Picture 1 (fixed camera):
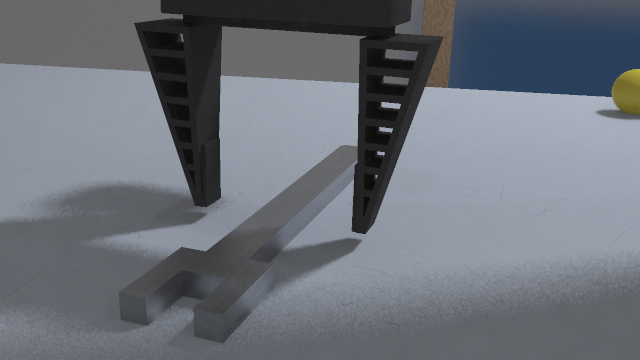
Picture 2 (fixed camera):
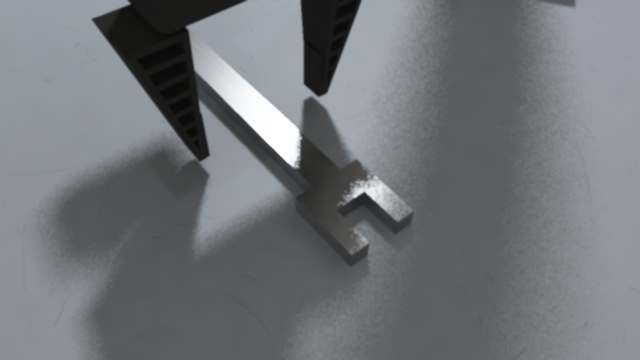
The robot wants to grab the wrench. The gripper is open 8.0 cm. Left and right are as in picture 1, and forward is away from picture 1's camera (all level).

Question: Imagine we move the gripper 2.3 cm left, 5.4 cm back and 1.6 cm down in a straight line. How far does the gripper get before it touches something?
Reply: About 3.1 cm
